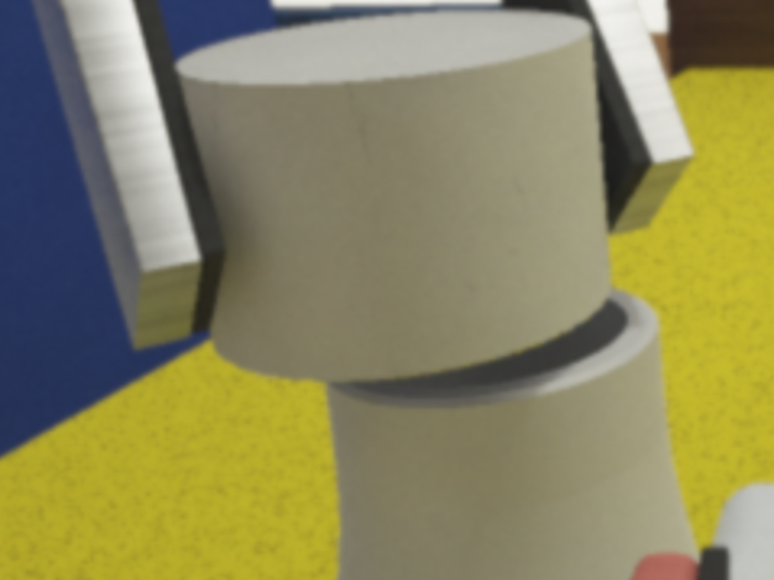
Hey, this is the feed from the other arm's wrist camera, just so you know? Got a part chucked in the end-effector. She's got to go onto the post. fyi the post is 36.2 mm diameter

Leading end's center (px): [418, 306]
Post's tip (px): [494, 333]
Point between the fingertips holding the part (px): [429, 246]
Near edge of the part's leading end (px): [420, 376]
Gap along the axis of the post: 5.1 mm
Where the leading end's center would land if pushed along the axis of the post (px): [423, 351]
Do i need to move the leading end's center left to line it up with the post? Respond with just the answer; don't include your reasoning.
No
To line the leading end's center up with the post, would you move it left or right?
Right
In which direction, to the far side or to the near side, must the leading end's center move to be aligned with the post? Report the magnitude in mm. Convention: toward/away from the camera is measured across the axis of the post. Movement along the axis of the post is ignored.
Far side, 2.0 mm
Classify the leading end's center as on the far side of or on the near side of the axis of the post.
Near side
